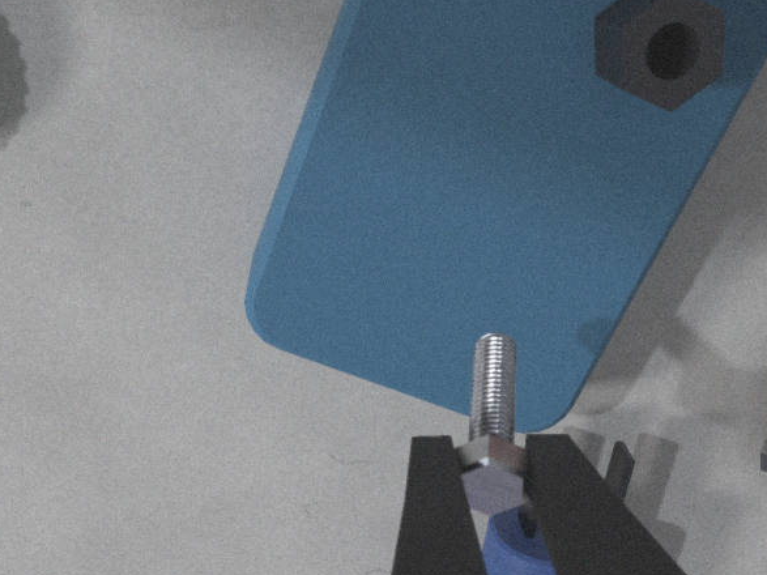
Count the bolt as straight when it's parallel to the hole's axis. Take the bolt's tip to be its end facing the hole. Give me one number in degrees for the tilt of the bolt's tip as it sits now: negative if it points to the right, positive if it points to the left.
-9°

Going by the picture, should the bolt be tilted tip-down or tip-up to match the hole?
tip-down

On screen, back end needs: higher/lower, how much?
Higher, 18°

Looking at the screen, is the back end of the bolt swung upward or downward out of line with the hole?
downward

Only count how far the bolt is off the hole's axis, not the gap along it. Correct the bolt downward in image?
No

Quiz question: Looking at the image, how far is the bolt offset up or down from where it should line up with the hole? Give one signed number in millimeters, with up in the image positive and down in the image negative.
-31 mm

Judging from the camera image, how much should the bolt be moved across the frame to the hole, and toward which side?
18 mm toward the right

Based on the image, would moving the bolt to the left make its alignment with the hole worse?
Yes

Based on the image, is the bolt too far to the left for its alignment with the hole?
Yes
